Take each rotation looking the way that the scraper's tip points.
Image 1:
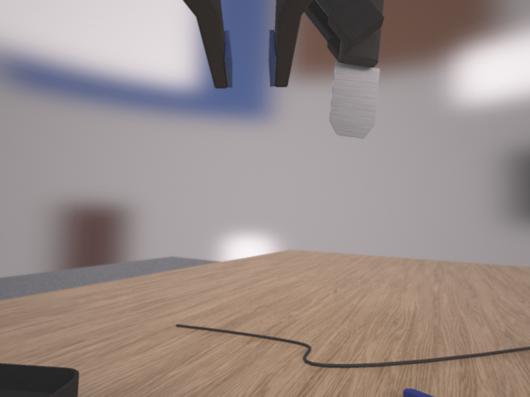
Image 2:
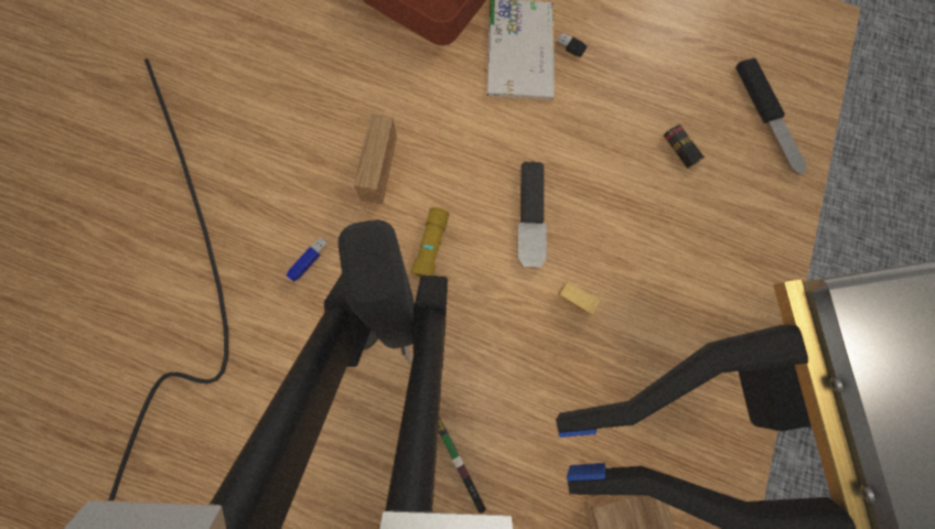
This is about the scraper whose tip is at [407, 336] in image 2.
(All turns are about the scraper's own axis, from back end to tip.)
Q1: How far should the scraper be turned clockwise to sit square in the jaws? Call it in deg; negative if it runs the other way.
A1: 15

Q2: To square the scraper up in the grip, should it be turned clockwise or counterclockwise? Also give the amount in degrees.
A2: 15° clockwise

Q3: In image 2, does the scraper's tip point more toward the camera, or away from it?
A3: Away
